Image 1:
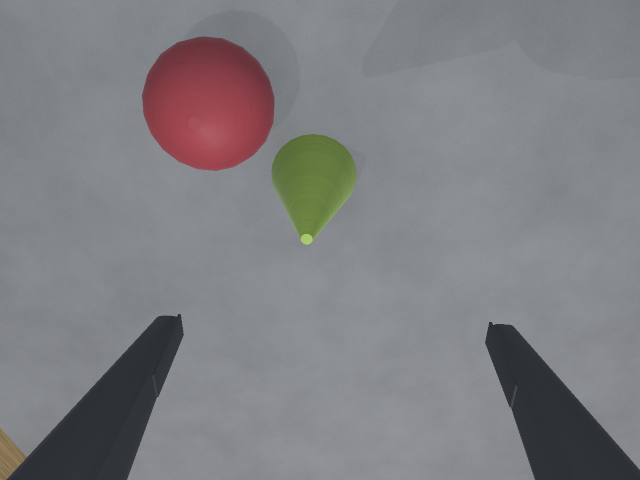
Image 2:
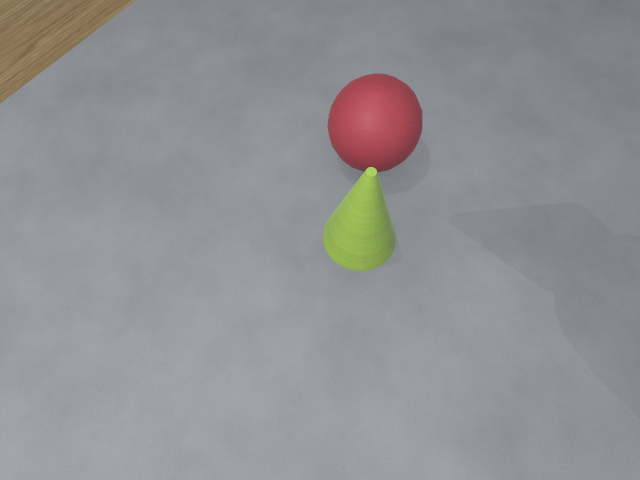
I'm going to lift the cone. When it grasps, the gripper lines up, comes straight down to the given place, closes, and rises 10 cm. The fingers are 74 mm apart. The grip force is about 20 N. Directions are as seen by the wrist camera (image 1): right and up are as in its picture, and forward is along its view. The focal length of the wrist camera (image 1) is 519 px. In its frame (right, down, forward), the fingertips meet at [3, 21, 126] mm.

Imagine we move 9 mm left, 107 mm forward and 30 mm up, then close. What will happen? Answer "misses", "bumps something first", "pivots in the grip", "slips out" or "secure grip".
secure grip

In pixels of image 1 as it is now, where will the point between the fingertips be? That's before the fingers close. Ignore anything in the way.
[307, 220]

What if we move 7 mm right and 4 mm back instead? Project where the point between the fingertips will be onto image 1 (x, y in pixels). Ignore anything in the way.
[363, 331]

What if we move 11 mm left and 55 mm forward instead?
[298, 302]
